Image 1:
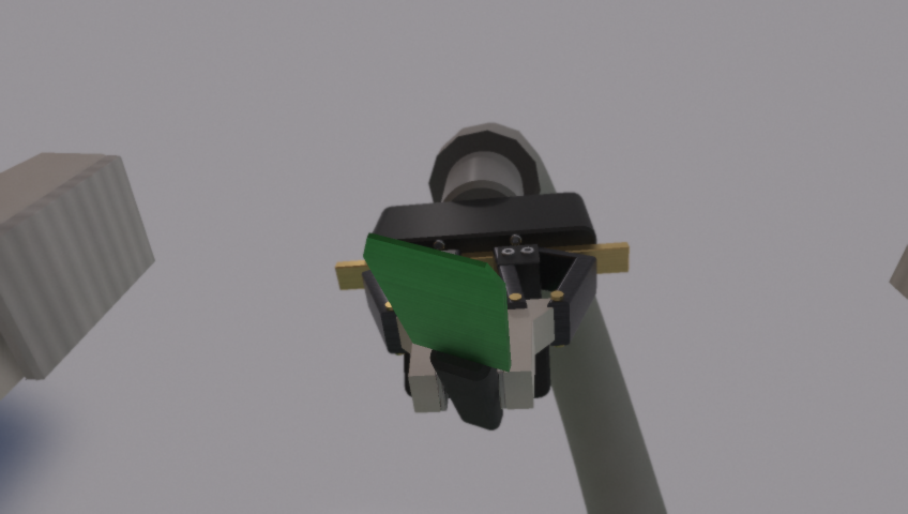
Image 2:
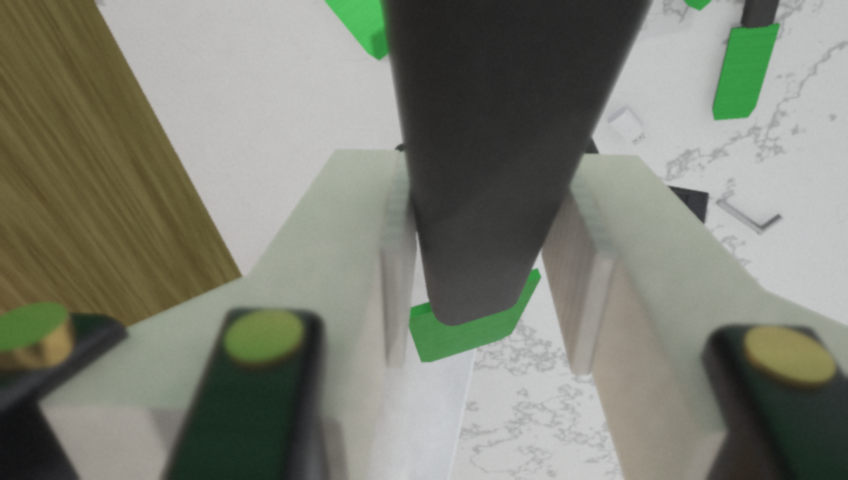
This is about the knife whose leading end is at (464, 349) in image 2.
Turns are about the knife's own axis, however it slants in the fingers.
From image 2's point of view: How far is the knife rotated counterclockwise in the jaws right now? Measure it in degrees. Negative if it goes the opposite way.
19.3

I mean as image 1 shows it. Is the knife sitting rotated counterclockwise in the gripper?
no

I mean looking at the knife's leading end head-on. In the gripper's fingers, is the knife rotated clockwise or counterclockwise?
clockwise

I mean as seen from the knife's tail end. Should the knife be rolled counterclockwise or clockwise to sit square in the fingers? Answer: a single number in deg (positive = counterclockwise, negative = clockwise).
-19.3
